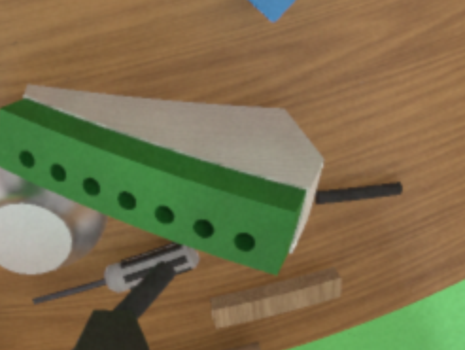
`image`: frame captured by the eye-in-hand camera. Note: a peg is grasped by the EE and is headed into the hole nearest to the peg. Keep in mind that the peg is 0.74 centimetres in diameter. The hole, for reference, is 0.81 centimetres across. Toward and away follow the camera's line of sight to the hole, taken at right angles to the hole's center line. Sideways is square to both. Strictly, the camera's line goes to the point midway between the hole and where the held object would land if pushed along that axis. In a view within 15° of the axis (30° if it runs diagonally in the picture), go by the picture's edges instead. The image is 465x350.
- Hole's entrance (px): [203, 228]
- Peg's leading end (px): [165, 270]
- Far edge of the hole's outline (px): [197, 235]
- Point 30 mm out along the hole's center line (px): [168, 270]
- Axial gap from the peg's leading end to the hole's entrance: 28 mm
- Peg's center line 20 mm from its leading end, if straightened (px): [135, 303]
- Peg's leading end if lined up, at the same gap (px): [170, 268]
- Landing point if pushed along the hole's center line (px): [198, 231]

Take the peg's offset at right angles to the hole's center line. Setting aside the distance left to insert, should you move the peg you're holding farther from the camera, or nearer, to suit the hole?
Nearer
